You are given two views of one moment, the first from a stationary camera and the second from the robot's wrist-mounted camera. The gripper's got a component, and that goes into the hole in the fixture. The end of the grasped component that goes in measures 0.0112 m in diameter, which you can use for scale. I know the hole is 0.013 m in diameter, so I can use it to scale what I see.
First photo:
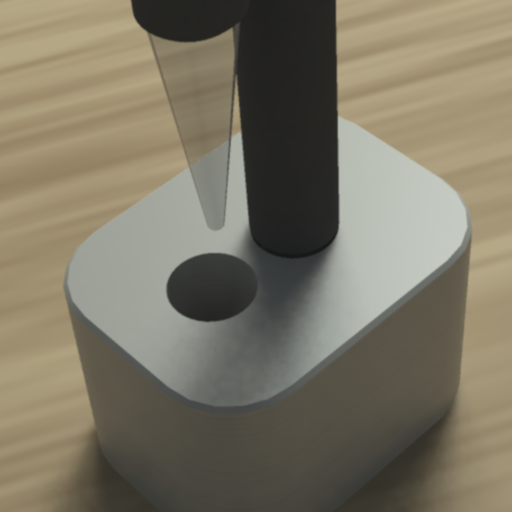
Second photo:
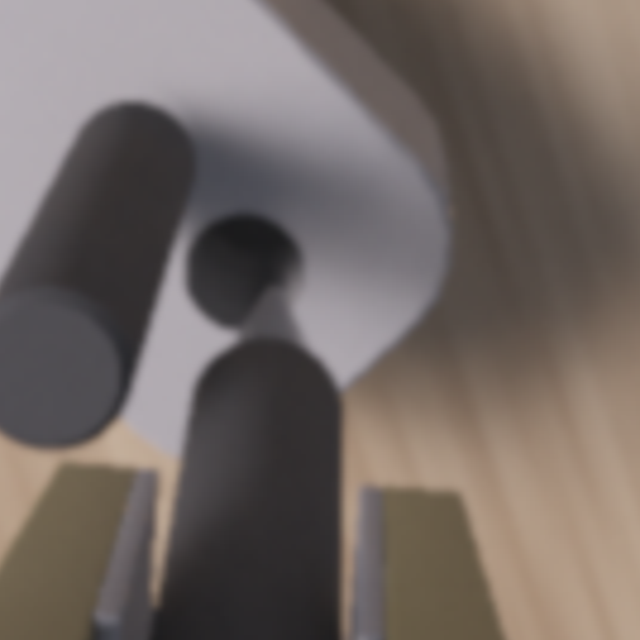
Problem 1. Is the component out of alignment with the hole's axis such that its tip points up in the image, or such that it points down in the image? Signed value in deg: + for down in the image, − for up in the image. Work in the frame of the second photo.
-0.1
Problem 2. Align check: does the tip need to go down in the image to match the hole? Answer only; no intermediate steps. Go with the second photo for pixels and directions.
Yes
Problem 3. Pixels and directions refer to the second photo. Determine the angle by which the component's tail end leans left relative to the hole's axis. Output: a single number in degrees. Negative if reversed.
-0.8
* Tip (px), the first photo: [215, 224]
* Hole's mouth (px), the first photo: [211, 286]
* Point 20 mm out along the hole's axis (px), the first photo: [200, 186]
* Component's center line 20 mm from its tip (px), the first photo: [203, 111]
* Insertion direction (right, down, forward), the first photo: [0.08, 0.67, 0.74]
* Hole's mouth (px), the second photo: [244, 273]
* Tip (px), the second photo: [275, 297]
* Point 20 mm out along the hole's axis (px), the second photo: [234, 325]
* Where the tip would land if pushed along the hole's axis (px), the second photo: [281, 255]
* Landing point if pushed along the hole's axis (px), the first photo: [224, 307]
